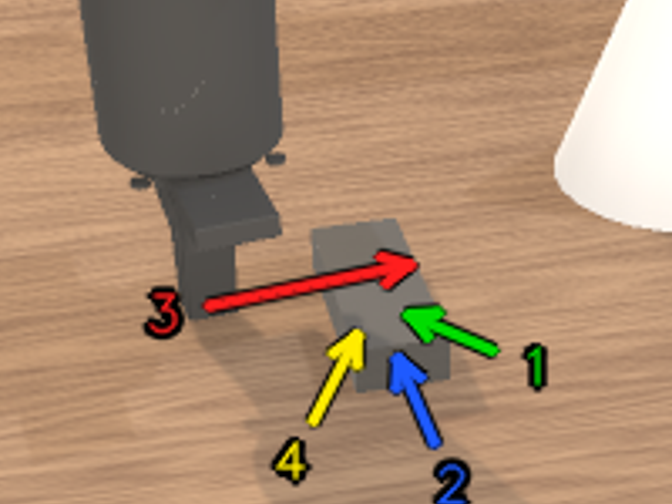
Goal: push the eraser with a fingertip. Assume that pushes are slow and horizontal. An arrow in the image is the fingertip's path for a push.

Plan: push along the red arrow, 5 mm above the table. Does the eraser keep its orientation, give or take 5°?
No
